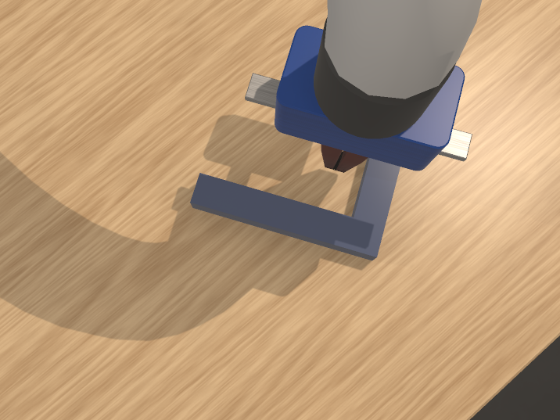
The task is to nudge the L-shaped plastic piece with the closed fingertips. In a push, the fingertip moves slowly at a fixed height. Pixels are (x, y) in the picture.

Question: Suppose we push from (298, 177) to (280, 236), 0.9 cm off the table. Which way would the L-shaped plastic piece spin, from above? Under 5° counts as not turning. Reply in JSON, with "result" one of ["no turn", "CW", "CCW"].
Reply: {"result": "CCW"}
